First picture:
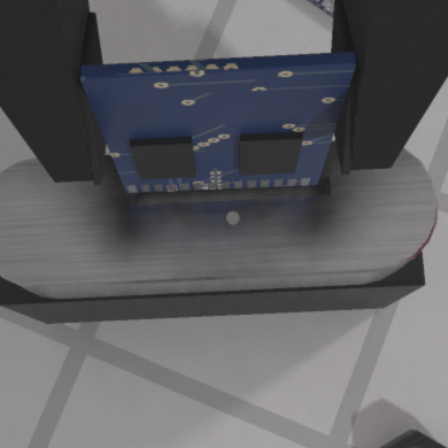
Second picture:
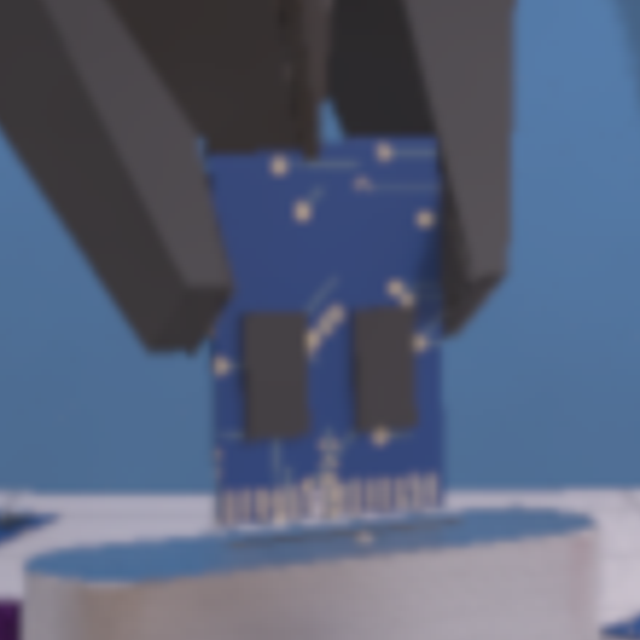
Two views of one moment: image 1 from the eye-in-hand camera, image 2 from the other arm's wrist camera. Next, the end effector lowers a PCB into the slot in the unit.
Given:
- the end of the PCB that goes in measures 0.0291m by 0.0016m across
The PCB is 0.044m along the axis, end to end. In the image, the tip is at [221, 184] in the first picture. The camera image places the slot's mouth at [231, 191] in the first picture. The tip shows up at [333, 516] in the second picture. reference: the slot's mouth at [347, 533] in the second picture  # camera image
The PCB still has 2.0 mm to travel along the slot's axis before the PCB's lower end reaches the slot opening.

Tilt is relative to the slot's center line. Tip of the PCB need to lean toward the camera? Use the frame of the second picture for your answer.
No
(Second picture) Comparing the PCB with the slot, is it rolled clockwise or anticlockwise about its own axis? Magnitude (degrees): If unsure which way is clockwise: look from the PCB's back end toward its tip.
clockwise, 1°
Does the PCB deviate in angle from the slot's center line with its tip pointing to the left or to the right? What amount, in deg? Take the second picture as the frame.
right, 1°
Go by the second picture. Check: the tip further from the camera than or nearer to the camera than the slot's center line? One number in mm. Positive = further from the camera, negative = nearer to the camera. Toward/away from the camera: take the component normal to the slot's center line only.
-0.1
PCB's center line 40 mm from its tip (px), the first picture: [216, 80]
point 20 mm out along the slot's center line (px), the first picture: [231, 157]
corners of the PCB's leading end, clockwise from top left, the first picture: [126, 183], [316, 175], [317, 185], [126, 193]
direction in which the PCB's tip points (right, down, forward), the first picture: [0.07, 0.25, 0.96]
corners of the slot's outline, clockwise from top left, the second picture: [223, 542], [454, 519], [466, 523], [233, 547]
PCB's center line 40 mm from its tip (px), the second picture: [324, 176]
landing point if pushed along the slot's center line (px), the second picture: [333, 533]
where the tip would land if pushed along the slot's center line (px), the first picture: [221, 187]
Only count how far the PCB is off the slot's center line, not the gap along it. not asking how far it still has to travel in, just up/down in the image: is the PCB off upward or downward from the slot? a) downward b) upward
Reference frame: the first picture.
b
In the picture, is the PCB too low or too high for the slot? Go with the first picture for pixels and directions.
It's too high in the picture.
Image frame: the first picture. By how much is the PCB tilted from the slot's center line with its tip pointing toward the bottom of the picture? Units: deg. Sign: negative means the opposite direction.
3
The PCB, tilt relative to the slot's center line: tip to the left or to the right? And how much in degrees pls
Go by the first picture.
0°
